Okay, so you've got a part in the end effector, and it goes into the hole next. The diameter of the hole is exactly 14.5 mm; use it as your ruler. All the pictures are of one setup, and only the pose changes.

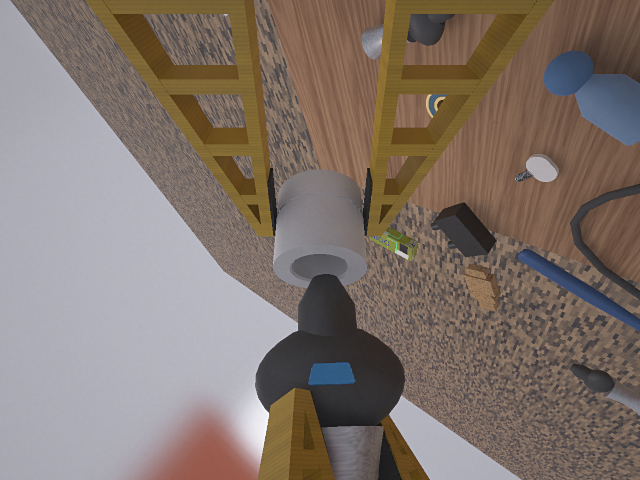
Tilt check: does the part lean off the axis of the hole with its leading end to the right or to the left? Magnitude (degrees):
2° left

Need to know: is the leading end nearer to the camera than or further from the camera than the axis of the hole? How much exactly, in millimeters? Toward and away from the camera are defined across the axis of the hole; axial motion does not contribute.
1.3 mm further

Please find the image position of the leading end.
(324, 279)

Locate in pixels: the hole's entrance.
(319, 269)

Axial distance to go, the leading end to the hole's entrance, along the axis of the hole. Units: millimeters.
2.3 mm

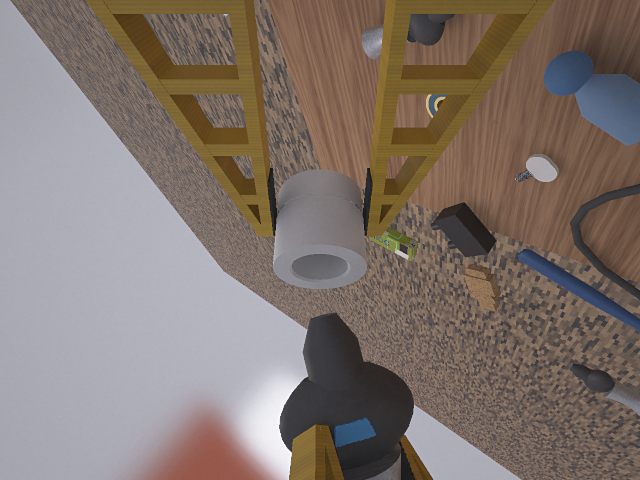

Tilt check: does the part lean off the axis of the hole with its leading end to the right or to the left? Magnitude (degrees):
14° left

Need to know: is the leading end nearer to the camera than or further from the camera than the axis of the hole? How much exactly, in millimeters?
4.4 mm further

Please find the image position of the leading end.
(323, 315)

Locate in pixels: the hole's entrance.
(319, 269)

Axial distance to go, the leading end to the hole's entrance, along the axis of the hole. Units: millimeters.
10.9 mm

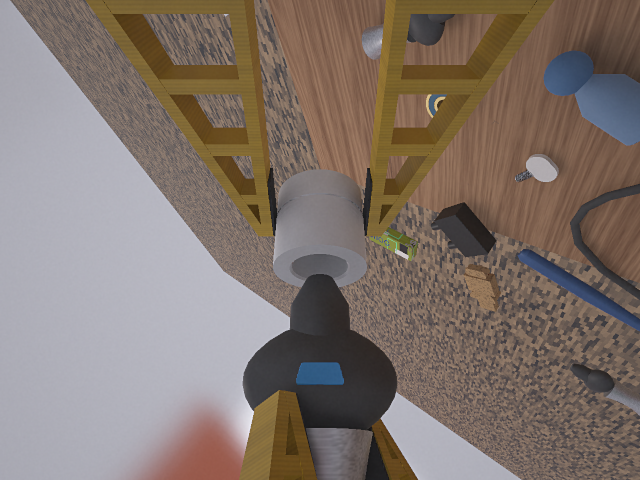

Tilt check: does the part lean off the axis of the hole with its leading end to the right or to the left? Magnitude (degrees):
0°

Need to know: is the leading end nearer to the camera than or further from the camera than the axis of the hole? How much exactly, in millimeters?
0.0 mm

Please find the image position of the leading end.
(320, 280)

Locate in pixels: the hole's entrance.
(319, 269)

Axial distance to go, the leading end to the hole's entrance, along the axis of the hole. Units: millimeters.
3.1 mm

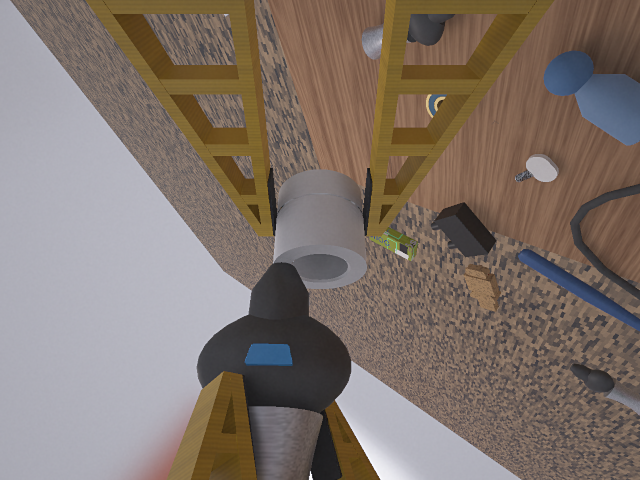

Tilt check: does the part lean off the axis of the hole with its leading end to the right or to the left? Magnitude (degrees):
1° right

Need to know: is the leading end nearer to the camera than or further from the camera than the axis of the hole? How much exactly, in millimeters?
0.0 mm

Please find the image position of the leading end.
(282, 269)

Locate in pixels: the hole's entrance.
(319, 269)

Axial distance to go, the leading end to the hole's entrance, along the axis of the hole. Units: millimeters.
0.3 mm

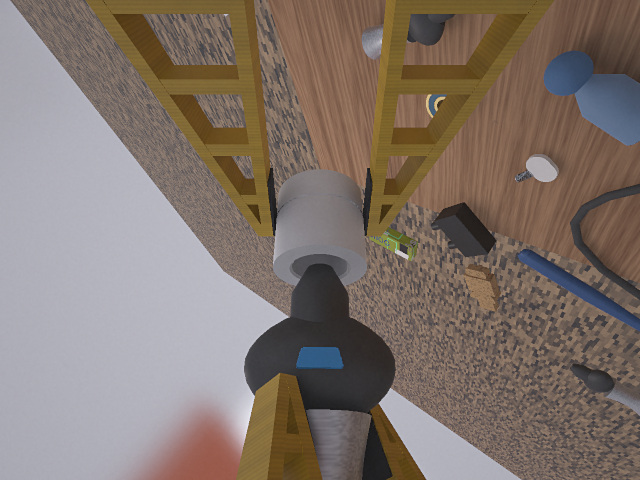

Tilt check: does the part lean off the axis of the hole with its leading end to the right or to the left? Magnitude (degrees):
0°

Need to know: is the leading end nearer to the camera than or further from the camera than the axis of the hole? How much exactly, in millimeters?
0.0 mm

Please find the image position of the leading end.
(320, 269)

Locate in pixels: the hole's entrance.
(319, 269)

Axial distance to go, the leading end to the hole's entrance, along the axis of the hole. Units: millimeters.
0.2 mm

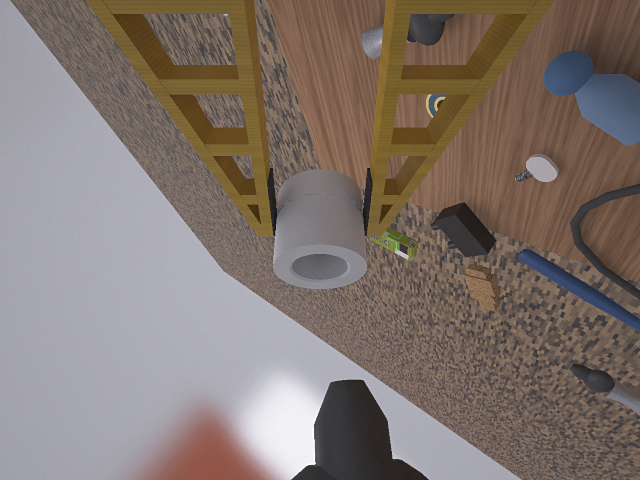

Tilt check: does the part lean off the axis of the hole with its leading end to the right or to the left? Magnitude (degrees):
3° left

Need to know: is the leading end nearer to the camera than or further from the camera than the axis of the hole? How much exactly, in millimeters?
5.3 mm nearer

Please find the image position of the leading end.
(346, 382)

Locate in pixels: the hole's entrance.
(319, 269)

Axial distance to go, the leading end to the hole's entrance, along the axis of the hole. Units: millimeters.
28.6 mm

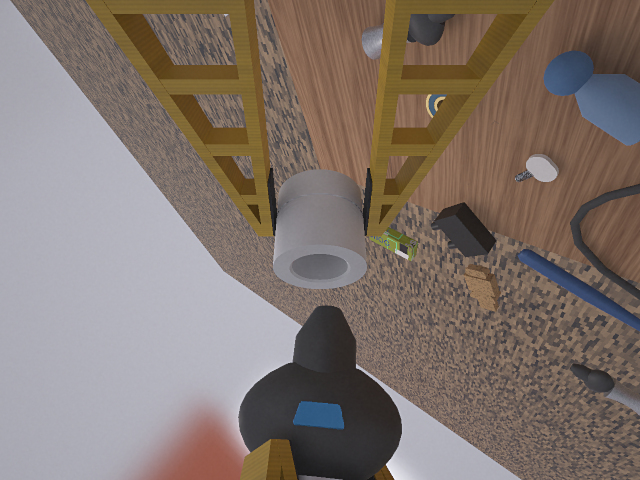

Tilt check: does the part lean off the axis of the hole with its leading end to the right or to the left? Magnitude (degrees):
5° right

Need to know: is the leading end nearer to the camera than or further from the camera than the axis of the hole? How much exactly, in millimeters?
1.2 mm further

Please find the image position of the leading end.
(328, 311)

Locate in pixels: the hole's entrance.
(319, 269)

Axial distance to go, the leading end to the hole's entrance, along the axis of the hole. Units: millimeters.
11.0 mm

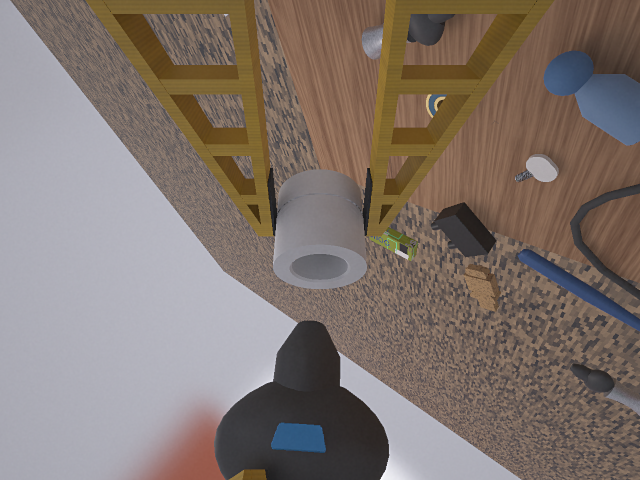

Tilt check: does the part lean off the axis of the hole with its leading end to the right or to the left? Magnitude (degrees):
4° right

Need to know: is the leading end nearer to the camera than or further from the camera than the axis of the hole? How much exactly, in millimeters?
0.3 mm nearer

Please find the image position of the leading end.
(311, 326)

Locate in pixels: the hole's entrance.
(319, 269)

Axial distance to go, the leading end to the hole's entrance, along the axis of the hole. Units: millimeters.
15.4 mm
